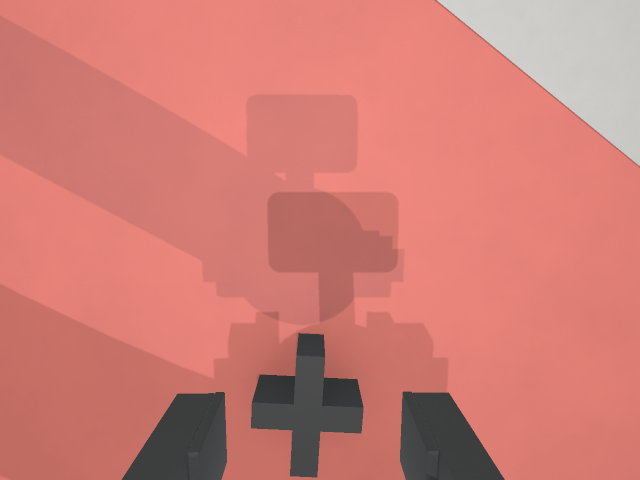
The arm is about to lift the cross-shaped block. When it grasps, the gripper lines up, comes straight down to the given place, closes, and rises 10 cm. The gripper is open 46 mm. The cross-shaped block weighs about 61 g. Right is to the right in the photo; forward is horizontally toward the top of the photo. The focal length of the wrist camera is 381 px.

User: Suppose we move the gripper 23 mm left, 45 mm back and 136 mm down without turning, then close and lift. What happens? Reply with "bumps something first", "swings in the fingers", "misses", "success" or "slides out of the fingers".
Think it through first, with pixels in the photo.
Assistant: Open fingertips: (241, 356) and (313, 355)
Their height above the table: 9 mm
Way in: a finger hits the cross-shaped block at (317, 358).
Answer: bumps something first

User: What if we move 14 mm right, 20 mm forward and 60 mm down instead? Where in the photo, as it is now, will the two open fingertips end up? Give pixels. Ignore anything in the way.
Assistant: (293, 290) and (404, 290)

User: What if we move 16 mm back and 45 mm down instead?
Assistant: (254, 391) and (373, 391)
